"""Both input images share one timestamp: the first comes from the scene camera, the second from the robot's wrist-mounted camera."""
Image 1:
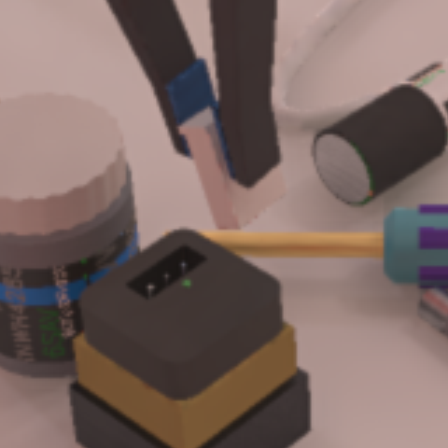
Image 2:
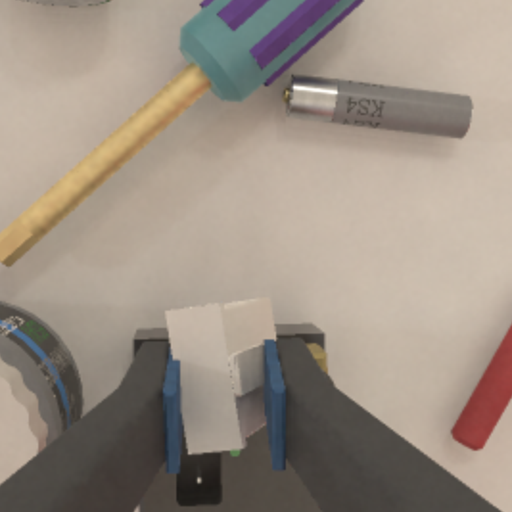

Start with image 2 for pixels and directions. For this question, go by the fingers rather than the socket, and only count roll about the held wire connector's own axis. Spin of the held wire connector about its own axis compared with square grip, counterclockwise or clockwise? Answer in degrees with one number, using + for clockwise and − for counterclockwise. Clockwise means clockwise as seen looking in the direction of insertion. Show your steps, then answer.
Across its leading end, its midline runs from (248, 299) to (266, 412)
Square in the fingers, that would run from (256, 299) to (258, 413)
So it's rolled about 8° counterclockwise
Final answer: -8
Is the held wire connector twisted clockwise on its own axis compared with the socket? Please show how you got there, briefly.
Across its leading end, its midline runs from (248, 299) to (266, 412)
Matched to the socket, that would run from (256, 299) to (258, 413)
So it's rolled about 8° counterclockwise
Final answer: No
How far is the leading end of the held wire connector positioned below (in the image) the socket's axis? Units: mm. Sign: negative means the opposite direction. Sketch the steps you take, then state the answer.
Leading end at (257, 356), socket at (198, 452)
Gap along the axis ≈ 13.2 mm
Pushed straight in, it lands at (251, 346)
Its miss has a component of 105.5 px up in the image
Scale that way ≈ 4.97 px/mm
Offset = 105.5 / 4.97 = 21.2 mm
Final answer: -21.2
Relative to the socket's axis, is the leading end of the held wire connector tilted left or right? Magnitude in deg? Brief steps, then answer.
Leading end at (257, 356)
20 mm back along its center line: (222, 371)
If it were straight, that would be at (267, 374)
The difference has a component of 45.1 px left
At about 6.16 px/mm, that's 45.1 / 6.16 = 7.3 mm
Its rear end leans asin(7.3 / 20) = 21° that way, so its leading end points right
Final answer: Right, 21°
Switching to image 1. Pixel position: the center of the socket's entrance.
(166, 271)
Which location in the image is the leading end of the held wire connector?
(252, 210)
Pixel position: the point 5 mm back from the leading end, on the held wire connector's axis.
(246, 193)
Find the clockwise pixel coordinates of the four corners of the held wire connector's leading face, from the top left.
(215, 229), (264, 191), (289, 191), (240, 230)
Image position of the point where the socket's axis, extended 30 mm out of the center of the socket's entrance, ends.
(157, 179)
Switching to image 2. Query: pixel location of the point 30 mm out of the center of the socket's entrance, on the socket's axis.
(201, 497)
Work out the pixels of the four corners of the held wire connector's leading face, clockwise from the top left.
(226, 303), (270, 296), (288, 410), (244, 415)
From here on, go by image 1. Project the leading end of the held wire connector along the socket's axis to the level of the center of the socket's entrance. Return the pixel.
(254, 250)
